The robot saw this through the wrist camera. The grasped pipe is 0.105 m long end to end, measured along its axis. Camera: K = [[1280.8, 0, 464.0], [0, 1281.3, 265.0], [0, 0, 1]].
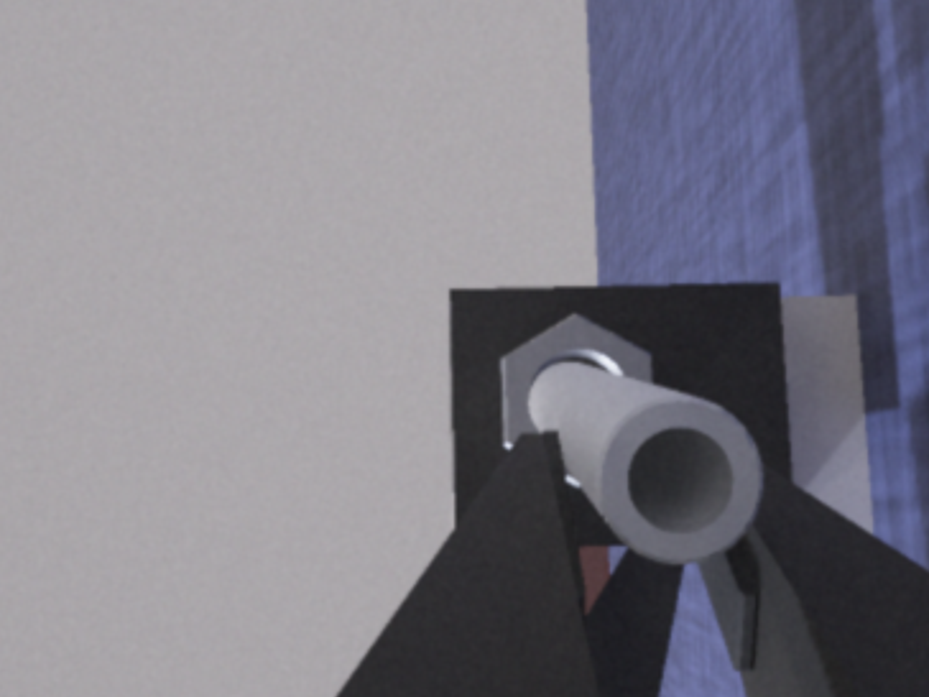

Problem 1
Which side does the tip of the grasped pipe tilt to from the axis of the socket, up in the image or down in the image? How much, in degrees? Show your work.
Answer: Tip at (569, 402)
50 mm back along its center line: (603, 426)
If it were straight, that would be at (601, 375)
The difference has a component of 50.6 px down in the image
At about 8.31 px/mm, that's 50.6 / 8.31 = 6.1 mm
Its tail end leans asin(6.1 / 50) = 7° that way, so its tip points up in the image
Answer: Up, 7°

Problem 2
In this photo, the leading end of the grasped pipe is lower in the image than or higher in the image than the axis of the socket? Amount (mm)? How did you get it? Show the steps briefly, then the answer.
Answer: Tip at (569, 402), socket at (579, 399)
Gap along the axis ≈ 19.0 mm
Pushed straight in, it lands at (561, 410)
Its miss has a component of 10.8 px down in the image
Scale that way ≈ 5.77 px/mm
Offset = 10.8 / 5.77 = 1.9 mm
Answer: Lower, 1.9 mm

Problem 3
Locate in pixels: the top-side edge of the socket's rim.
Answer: (578, 356)

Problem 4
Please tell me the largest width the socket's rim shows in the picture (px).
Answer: 87 px

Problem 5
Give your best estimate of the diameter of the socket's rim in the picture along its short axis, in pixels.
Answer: 85 px

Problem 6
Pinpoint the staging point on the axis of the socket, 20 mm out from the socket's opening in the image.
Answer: (589, 390)

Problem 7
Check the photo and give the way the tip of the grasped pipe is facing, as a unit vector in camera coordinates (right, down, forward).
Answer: [0.00, 0.05, 1.00]

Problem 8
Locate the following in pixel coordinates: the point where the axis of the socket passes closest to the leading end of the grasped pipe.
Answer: (589, 391)

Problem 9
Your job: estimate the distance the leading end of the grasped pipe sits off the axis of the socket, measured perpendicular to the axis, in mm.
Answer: 3.7 mm

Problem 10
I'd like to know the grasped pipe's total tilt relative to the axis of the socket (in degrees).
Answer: 7°
